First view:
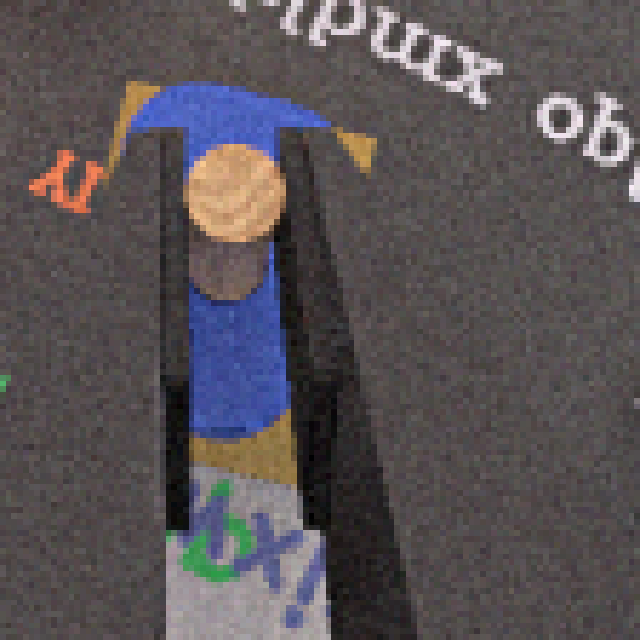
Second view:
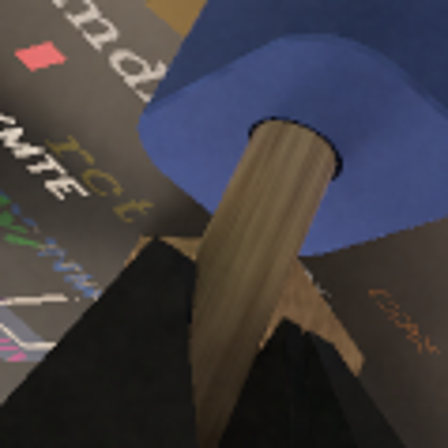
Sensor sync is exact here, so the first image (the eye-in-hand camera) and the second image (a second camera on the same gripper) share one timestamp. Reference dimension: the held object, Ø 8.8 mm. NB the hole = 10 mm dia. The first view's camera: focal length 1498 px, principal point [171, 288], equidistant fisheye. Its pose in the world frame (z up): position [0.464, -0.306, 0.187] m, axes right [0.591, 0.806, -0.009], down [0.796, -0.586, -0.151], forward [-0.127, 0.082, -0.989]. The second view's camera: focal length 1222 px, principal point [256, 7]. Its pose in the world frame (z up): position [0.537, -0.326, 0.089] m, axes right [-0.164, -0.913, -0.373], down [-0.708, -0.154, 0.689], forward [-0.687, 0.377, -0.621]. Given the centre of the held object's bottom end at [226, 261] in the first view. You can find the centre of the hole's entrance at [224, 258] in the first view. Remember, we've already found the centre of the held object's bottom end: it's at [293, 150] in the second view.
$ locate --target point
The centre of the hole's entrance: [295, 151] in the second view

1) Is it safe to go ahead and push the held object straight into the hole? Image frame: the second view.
Yes. It's lined up and straight, so push it straight in.
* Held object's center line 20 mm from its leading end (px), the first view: [231, 226]
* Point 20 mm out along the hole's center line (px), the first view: [230, 223]
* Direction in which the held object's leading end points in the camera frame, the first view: [0.02, 0.15, 0.99]
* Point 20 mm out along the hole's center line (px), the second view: [215, 322]
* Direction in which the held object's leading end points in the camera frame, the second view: [0.37, -0.69, 0.62]
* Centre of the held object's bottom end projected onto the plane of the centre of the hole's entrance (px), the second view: [294, 149]
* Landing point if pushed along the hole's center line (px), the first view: [226, 261]

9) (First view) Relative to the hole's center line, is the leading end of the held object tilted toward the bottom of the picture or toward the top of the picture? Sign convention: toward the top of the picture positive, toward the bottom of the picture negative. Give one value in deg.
0

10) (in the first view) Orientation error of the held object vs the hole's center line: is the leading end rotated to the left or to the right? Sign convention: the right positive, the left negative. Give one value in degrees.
0

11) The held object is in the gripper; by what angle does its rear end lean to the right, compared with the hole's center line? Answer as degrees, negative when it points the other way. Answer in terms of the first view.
0
